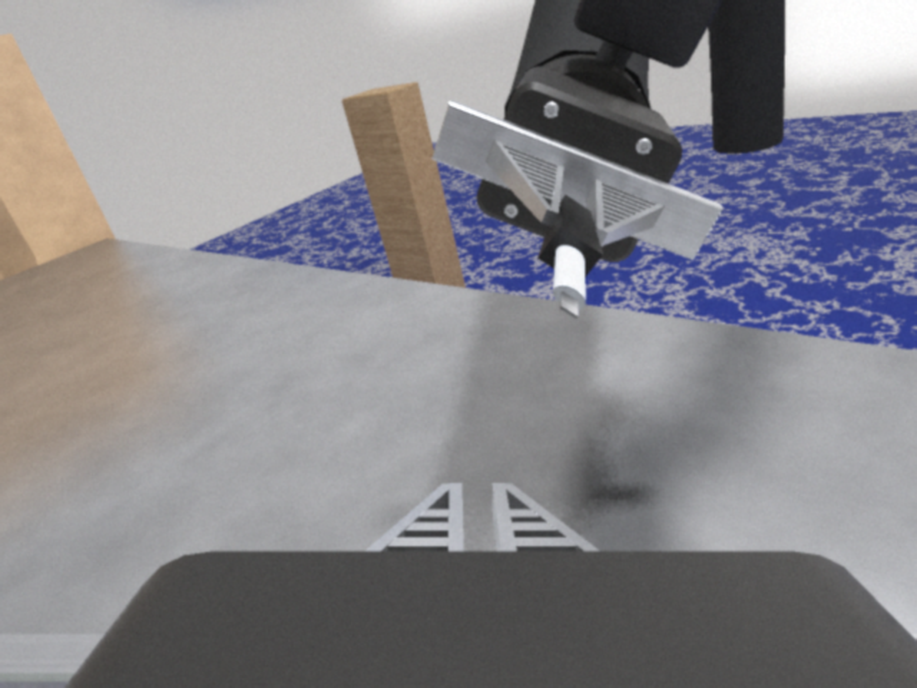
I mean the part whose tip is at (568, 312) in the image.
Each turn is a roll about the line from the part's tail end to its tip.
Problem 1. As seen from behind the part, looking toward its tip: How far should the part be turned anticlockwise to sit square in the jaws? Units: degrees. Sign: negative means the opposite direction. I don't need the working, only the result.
-12
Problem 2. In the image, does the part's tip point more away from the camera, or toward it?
toward
